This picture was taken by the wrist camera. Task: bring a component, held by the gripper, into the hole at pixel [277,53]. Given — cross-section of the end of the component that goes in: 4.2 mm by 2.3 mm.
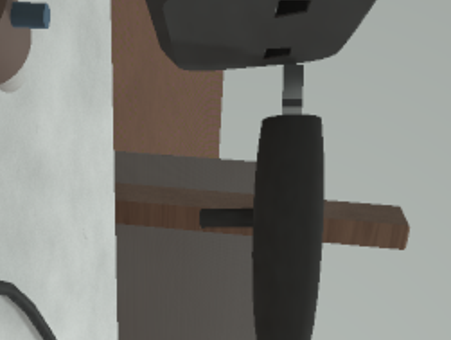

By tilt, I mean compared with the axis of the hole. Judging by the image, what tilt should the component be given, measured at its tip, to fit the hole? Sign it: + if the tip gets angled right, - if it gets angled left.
-3°
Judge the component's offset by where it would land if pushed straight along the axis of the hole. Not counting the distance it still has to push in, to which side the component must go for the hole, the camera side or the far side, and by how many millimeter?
To the camera side, 5.1 mm.
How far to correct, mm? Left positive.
1.7 mm
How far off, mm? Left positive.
-1.7 mm
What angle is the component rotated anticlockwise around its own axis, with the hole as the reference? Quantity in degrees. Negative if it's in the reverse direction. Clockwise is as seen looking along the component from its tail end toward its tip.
+5
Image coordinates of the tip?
(293, 67)
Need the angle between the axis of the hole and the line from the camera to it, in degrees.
78°
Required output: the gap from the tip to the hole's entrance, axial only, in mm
0.5 mm
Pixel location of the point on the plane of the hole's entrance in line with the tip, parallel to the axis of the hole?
(293, 62)
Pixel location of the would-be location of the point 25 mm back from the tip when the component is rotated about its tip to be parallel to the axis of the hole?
(296, 297)
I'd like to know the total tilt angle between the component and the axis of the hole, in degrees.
4°
